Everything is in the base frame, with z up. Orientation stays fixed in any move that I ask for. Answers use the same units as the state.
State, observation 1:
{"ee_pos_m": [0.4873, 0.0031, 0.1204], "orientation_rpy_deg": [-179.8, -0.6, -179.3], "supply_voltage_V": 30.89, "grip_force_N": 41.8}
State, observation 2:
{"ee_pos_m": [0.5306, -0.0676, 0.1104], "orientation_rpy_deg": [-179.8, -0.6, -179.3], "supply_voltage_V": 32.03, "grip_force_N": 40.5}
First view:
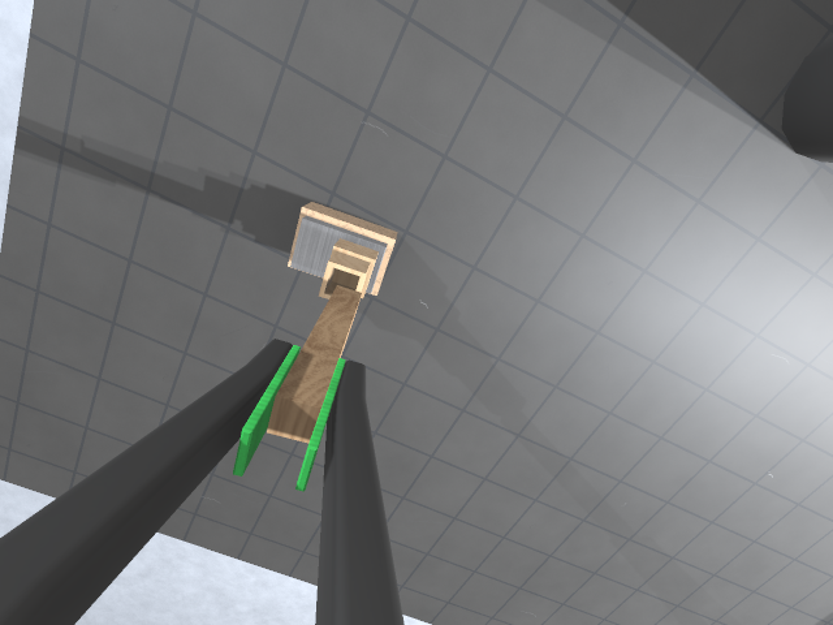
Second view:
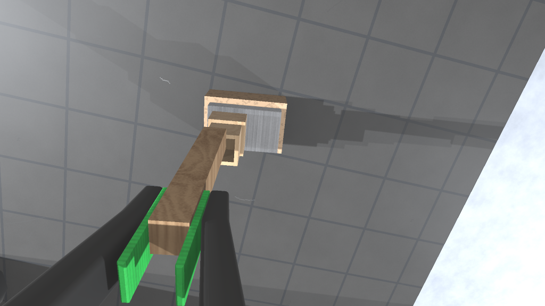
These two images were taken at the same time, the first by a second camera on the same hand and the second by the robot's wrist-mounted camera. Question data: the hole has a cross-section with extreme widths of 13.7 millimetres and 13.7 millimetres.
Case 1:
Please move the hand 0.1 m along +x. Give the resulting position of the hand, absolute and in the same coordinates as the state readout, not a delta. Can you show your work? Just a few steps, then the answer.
Now at [0.5306, -0.0676, 0.1104]
Move by [0.1000, 0.0000, 0.0000]
x: 0.5306 + 0.1000 = 0.6306
y: -0.0676 + 0.0000 = -0.0676
z: 0.1104 + 0.0000 = 0.1104
Answer: [0.6306, -0.0676, 0.1104]
